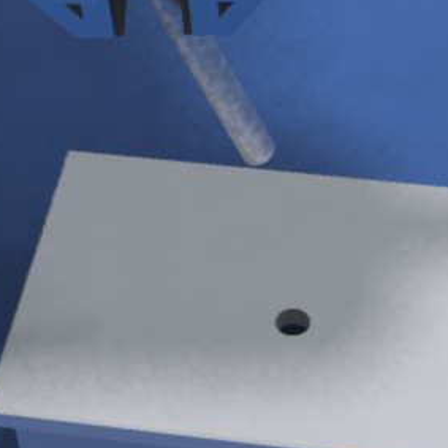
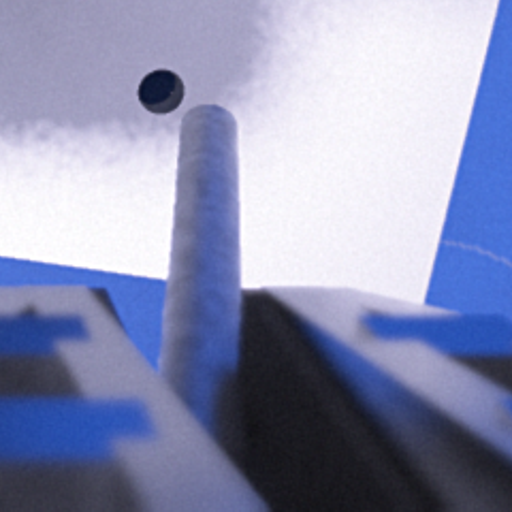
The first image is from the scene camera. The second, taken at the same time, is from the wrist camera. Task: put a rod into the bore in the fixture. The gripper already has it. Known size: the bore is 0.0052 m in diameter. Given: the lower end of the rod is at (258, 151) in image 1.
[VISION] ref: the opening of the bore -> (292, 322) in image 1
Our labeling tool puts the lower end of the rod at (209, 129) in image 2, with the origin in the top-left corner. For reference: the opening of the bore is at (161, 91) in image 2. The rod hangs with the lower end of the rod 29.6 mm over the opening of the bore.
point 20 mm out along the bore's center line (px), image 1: (290, 229)
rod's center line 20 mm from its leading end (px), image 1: (207, 63)
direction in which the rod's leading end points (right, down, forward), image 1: [0.35, 0.54, 0.77]
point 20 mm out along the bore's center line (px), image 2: (218, 156)
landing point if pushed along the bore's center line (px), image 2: (125, 40)
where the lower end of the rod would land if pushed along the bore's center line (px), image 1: (264, 291)
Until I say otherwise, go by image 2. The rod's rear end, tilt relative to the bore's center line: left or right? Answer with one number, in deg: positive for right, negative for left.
-18
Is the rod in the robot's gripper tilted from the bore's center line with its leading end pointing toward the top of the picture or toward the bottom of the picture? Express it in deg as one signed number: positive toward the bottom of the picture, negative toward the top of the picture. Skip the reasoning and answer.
-8
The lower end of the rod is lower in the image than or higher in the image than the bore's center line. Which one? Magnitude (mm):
5.9 mm higher
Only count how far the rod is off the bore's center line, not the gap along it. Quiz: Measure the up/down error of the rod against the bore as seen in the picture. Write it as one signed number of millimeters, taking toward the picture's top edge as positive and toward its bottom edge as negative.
+5.9 mm
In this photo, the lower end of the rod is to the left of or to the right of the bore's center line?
left
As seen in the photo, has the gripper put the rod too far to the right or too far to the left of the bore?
It has put it too far to the left.
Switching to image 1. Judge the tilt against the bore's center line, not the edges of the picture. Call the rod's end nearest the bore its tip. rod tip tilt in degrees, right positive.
18
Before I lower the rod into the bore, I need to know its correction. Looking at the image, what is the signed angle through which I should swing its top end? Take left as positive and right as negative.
-18°
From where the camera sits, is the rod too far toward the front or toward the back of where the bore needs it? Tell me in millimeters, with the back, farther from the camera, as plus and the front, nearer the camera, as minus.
+6.0 mm
